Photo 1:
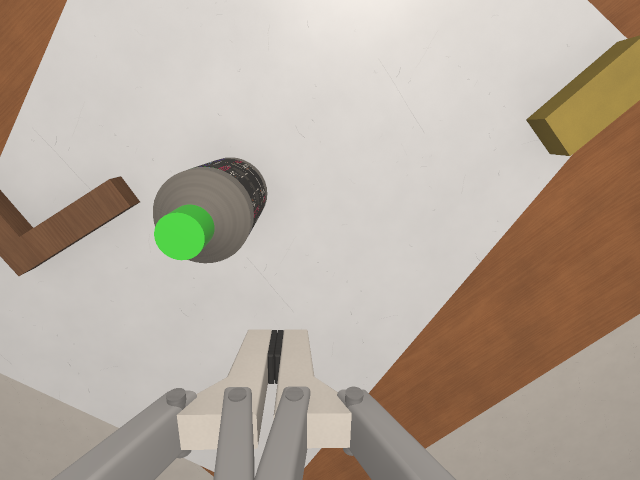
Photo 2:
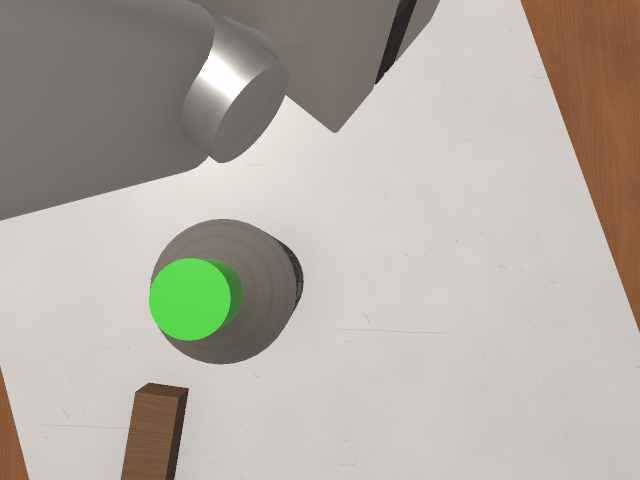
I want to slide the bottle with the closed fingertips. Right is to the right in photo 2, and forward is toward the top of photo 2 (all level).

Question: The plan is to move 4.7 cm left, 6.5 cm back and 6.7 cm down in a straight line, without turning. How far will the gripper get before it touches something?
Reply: All the way
